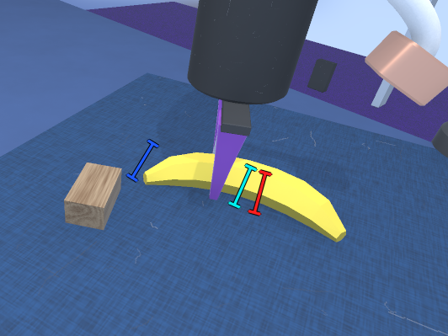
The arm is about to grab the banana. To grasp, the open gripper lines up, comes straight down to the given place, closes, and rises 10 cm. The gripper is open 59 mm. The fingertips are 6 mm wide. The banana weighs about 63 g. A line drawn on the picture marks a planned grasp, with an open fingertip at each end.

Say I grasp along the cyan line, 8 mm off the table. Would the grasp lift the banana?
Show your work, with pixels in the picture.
Open fingertips: [234, 204] and [250, 167]
Way in: clear.
The fingers overlap it by 18 mm from their tips.
Width at the pads: 29 mm
Once gripped, the pads press on it head-on.
Weight: about 63 g
Center of mass: [243, 183], 6 mm horizontally from the middle of where it's gripped
The pads can hold that.
Answer: Yes.
